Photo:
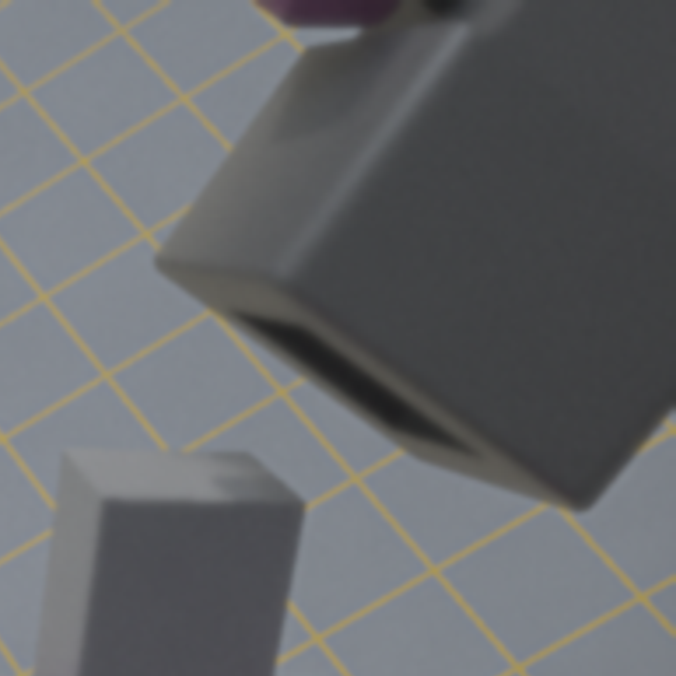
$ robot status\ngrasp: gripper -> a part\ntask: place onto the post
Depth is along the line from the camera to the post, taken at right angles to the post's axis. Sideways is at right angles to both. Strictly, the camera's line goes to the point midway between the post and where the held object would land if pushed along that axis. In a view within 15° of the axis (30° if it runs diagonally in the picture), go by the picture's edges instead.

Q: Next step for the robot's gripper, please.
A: Tilt the part's rear end 28 deg to the left and 18 deg nearer to the camera, pivoting on its leading end. Shift the part 6.3 mm to the left and 4.8 mm further from the camera. Then guide it straight on.

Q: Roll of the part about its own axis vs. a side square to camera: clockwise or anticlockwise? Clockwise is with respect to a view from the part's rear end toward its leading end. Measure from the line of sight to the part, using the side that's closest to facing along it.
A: anticlockwise
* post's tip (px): [178, 474]
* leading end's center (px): [351, 381]
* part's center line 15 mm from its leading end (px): [609, 48]
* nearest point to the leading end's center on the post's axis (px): [198, 347]
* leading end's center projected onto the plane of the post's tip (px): [325, 516]
